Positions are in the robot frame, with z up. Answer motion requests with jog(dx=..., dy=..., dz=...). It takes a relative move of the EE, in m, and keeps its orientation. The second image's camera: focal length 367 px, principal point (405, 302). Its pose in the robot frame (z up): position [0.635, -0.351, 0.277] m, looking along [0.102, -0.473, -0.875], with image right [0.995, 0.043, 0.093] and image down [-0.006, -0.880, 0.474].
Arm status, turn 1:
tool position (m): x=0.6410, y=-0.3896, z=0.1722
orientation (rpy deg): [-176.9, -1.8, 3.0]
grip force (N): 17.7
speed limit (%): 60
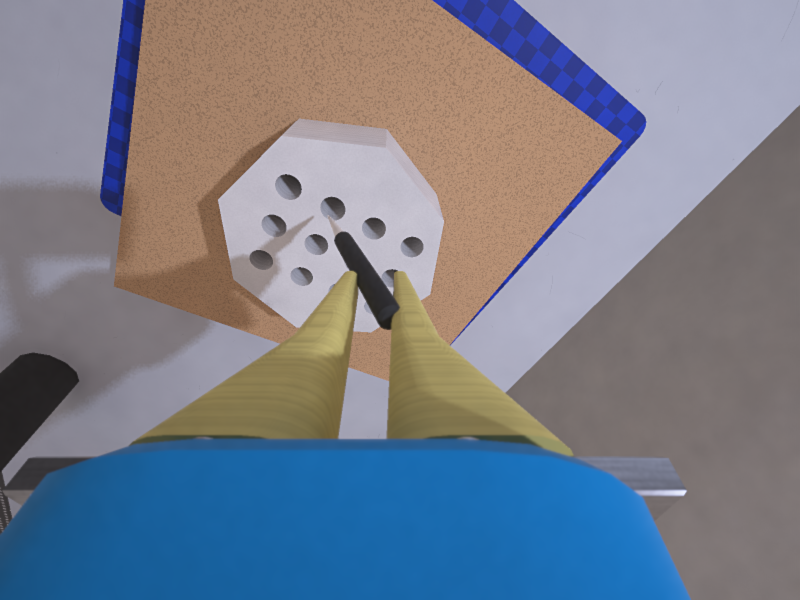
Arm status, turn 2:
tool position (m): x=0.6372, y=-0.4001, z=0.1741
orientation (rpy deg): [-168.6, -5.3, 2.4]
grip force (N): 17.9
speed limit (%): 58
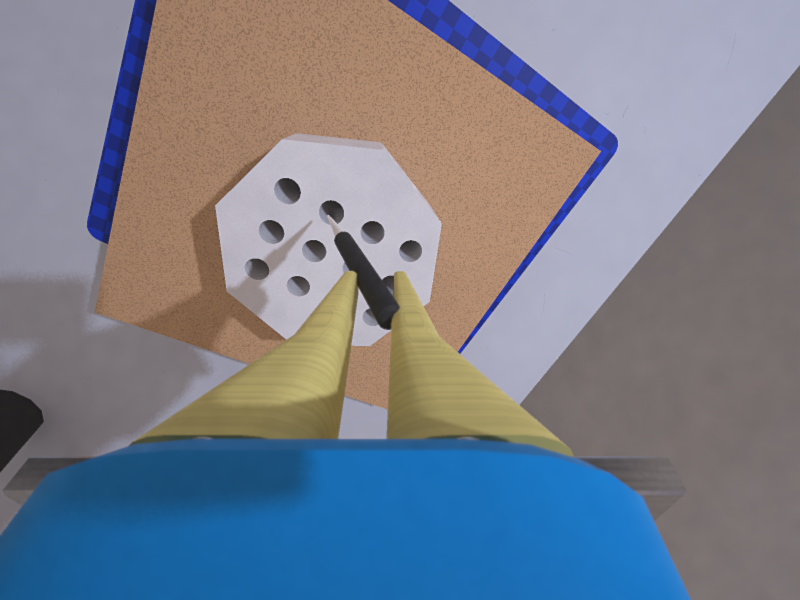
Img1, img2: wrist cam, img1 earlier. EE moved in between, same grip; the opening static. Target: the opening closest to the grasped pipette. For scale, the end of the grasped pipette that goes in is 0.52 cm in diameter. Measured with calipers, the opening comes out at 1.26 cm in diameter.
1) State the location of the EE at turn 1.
x=0.6410, y=-0.3896, z=0.1722
